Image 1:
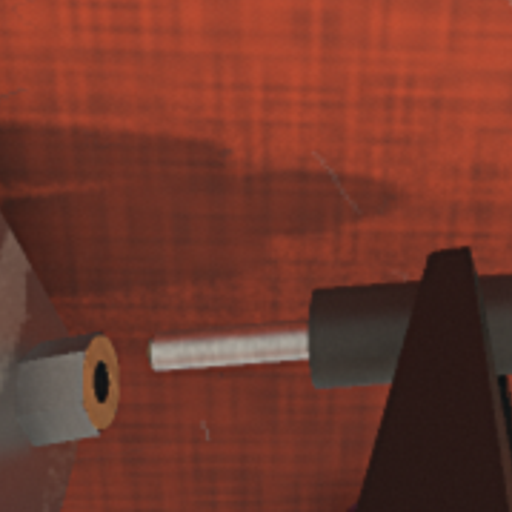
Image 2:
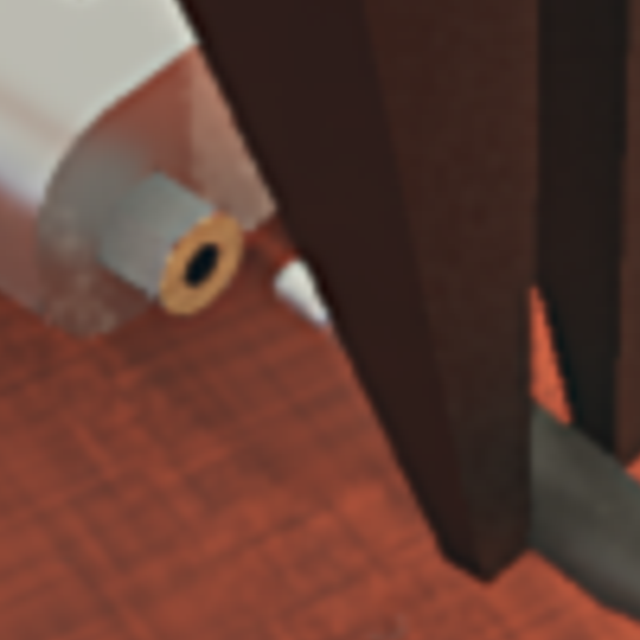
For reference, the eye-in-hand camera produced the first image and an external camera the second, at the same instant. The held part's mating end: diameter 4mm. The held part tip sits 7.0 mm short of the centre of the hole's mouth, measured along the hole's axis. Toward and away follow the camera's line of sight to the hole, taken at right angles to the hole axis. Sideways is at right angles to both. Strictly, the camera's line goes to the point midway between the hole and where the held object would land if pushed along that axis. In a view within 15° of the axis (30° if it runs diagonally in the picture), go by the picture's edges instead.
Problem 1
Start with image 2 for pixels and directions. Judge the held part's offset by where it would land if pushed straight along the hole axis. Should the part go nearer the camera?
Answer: Yes
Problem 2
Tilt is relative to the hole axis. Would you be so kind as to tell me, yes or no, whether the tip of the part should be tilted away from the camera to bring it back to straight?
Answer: No
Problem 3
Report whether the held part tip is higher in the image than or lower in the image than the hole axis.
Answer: higher
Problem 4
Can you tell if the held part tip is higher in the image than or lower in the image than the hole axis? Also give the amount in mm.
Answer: higher, 3.1 mm
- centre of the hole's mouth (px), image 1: (101, 381)
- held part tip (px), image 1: (151, 351)
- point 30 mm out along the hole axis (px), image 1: (365, 334)
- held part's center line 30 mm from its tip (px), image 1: (426, 329)
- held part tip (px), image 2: (289, 278)
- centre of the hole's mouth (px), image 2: (201, 264)
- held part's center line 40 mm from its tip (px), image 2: (594, 522)
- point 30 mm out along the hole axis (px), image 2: (455, 428)
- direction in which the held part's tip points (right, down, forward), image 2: [-0.69, -0.50, 0.53]
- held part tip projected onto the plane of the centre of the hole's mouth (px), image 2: (230, 241)
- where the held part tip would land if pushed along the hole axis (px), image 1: (89, 362)
